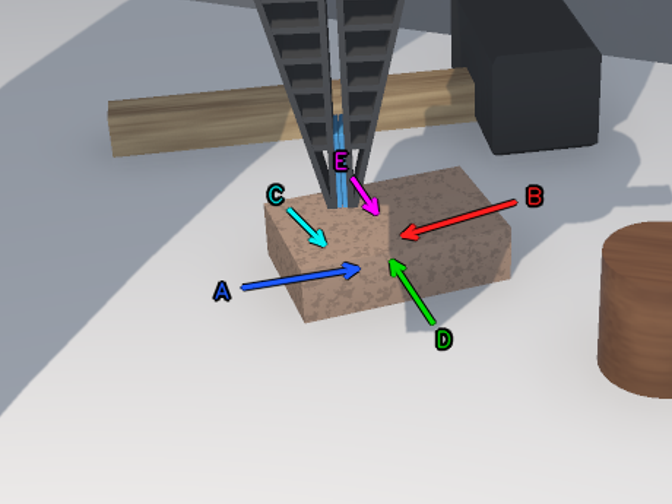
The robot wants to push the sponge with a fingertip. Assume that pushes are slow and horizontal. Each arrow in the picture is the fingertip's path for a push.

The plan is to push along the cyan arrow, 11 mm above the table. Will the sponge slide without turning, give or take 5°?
No.
